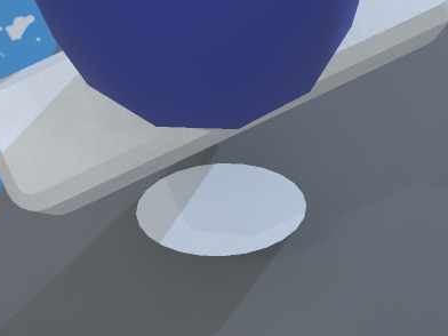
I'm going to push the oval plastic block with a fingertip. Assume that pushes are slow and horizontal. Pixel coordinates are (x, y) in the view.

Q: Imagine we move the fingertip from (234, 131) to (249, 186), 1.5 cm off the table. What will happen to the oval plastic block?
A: It slides, and turns clockwise by about 20° (seen from above).
